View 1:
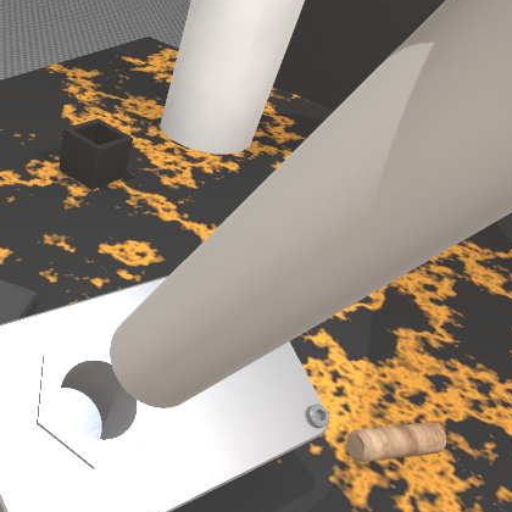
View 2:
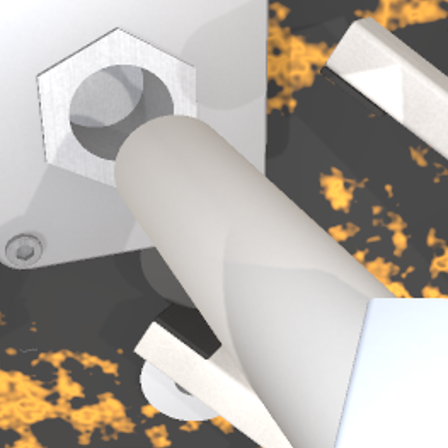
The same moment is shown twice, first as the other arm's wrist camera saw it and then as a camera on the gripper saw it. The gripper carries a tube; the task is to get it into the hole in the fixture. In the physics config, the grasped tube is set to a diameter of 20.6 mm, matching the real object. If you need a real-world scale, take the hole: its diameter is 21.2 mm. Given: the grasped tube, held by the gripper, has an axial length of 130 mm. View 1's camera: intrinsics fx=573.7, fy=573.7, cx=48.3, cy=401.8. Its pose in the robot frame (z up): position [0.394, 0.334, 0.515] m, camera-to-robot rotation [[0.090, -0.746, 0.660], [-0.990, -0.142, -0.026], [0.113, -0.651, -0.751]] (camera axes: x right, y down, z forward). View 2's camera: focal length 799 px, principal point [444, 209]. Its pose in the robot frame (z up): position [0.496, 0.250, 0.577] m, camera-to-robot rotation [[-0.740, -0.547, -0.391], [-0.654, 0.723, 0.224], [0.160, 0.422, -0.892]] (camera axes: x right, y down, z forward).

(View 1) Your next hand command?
Shift the tube 1.1 mm toward the top of the picture. Then push it straight in.

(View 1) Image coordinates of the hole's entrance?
[99, 399]

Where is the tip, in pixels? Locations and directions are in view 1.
[155, 360]

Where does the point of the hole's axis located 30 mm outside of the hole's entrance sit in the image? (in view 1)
[157, 355]

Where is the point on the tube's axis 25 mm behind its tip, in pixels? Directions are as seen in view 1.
[229, 303]

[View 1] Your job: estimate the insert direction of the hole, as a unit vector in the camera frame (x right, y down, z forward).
[-0.32, 0.29, 0.90]

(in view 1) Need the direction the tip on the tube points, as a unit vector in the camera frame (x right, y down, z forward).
[-0.32, 0.31, 0.90]

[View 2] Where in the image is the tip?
[173, 168]

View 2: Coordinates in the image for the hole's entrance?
[123, 113]

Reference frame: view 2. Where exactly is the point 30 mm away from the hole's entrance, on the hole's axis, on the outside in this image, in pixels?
[168, 164]

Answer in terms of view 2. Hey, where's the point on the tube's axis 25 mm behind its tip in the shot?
[220, 223]

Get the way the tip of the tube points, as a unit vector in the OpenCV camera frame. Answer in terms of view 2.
[-0.56, -0.39, 0.74]

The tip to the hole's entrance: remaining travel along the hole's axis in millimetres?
30.1 mm

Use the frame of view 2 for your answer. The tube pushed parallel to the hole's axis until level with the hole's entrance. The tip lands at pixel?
[127, 117]

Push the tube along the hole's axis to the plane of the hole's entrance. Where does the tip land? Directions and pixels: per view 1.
[97, 403]

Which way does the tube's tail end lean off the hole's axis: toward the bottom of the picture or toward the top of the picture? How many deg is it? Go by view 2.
1 deg up

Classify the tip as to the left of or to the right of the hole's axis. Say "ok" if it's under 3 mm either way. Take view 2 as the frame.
ok
